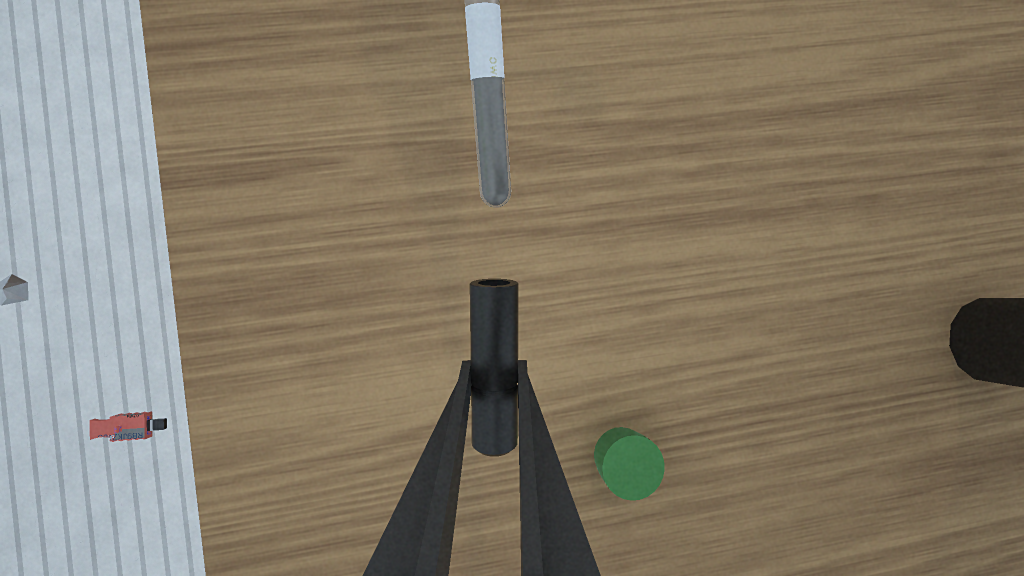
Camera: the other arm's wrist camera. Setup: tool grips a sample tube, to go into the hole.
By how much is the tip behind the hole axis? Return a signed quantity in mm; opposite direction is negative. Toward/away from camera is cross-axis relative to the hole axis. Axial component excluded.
-3.1
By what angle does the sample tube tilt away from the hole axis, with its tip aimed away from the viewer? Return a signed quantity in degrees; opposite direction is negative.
5
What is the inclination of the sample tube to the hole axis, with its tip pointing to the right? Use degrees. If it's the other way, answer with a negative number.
4
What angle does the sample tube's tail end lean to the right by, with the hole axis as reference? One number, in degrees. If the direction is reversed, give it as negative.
-4
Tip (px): [496, 207]
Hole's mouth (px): [494, 282]
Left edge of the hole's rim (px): [477, 282]
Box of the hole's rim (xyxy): [478, 279, 510, 285]
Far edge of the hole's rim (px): [494, 279]
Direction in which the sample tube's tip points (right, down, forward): [0.06, 0.96, 0.28]
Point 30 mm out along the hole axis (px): [493, 203]
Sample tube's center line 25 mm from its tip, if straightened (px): [496, 136]
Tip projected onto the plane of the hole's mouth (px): [496, 284]
